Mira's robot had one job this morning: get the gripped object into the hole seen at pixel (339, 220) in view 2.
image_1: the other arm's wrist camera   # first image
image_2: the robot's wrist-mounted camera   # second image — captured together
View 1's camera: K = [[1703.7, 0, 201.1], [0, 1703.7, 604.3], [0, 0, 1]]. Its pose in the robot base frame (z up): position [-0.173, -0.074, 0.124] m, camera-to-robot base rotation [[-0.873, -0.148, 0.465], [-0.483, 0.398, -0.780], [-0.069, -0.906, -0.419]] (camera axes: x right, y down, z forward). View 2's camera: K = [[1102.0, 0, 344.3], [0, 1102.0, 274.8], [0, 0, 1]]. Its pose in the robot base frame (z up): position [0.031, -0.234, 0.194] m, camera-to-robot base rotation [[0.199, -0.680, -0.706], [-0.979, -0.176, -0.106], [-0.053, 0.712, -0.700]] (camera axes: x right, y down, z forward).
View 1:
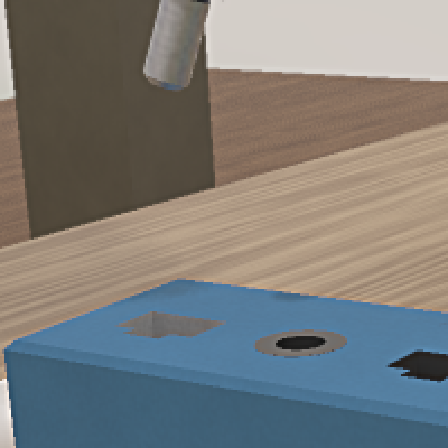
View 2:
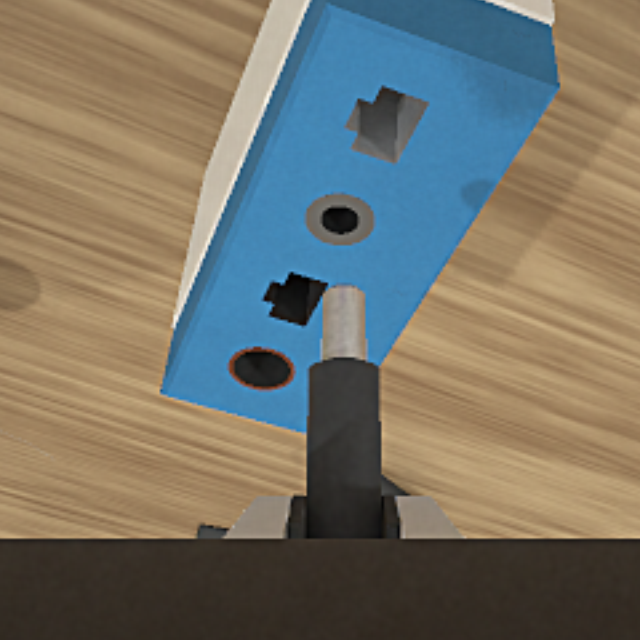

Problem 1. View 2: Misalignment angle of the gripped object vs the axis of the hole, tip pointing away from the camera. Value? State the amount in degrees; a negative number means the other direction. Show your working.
If it were straight, the gripped object would be seen about 46° from end-on
It's seen about 65° from end-on
Its tail end leans 65 - 46 = 19° away from the camera, so its tip points toward the camera
Final answer: -19

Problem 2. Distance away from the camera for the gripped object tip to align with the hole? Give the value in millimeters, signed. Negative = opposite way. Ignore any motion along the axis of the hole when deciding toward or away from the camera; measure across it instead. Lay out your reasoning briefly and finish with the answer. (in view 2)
View 2: tip at x=344, y=289, hole at x=339, y=220
View 1: tip at x=164, y=84, hole at x=300, y=343
Let g be the gap along the axis, d the offset away from view 2's camera, and s the offset to the right in view 2
s ≈ 1.3 mm
In view 2 it looks 8.8 mm out along the axis: 0.68 g + 0.73 d = 8.8
In view 1 it looks 30.3 mm out along the axis: 0.96 g - 0.09 d + 0.27 s = 30.3
Solving: g = 29.7 mm, d = -15.6 mm
Final answer: +15.6
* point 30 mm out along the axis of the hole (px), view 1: x=288, y=82
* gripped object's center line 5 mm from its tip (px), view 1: x=175, y=41
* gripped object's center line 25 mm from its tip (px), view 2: x=343, y=482
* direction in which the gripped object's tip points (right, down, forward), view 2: [0.00, -0.90, 0.43]
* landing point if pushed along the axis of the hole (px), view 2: x=354, y=143
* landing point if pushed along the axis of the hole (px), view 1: x=183, y=335

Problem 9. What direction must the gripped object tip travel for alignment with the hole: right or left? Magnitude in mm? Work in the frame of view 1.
right, 14.0 mm

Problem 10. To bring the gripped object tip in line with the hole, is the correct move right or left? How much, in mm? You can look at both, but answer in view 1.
right, 14.0 mm
